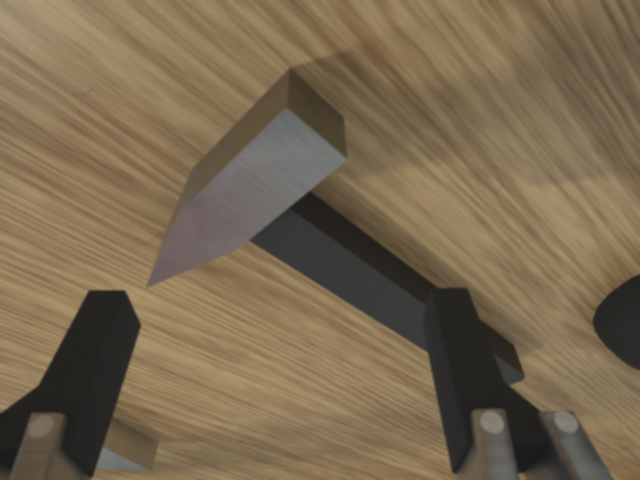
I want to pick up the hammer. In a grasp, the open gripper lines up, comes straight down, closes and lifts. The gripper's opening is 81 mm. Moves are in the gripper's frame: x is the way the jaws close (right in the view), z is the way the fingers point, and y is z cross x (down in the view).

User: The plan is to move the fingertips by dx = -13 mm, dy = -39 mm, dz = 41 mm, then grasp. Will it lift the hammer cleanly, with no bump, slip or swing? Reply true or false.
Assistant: false
